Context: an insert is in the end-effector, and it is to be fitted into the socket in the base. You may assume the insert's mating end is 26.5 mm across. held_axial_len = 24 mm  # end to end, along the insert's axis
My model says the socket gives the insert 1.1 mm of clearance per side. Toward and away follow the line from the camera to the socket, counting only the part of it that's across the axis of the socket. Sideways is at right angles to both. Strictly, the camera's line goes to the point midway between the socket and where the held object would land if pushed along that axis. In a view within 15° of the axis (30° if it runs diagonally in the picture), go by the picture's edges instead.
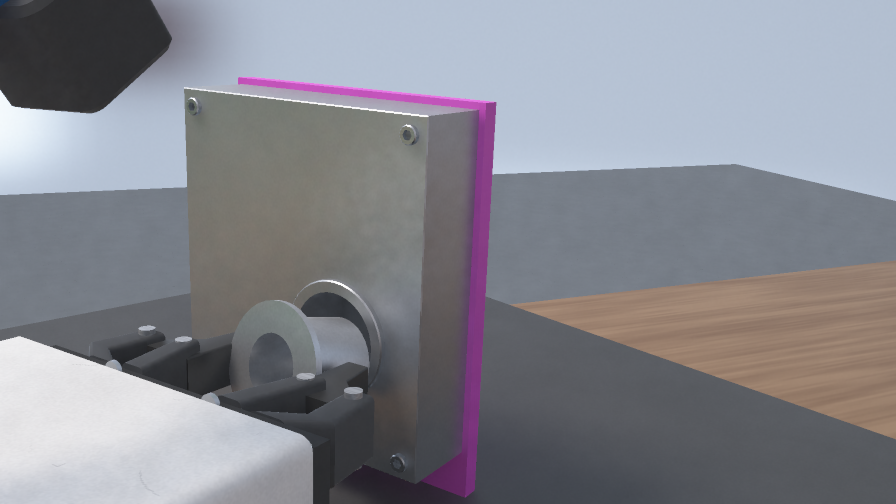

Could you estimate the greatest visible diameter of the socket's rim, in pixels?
96
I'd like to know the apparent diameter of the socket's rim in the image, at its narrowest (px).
69
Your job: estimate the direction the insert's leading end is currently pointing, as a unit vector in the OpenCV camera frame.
[0.63, 0.05, 0.78]
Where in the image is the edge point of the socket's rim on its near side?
(365, 324)
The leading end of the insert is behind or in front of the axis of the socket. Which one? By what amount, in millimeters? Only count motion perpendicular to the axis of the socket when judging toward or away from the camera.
3.0 mm in front
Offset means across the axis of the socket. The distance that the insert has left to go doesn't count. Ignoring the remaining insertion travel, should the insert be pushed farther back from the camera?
Yes.
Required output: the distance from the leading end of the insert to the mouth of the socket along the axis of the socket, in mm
5.5
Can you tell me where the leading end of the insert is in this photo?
(336, 362)
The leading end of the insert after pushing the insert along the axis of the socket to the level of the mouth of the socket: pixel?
(348, 357)
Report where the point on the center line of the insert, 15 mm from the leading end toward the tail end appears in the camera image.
(297, 365)
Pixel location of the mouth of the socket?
(332, 339)
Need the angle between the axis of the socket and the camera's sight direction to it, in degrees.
44
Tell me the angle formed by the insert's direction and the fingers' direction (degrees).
13
